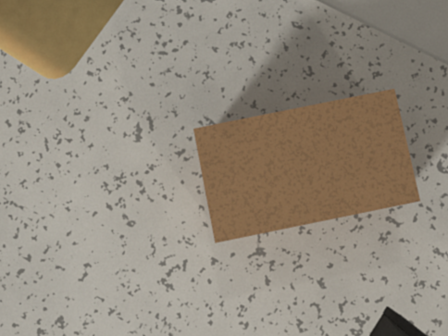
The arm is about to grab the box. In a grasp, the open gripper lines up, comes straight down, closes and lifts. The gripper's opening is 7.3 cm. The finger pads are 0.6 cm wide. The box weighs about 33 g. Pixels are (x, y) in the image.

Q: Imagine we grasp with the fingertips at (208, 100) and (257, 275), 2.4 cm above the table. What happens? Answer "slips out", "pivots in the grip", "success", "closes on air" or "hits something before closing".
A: success
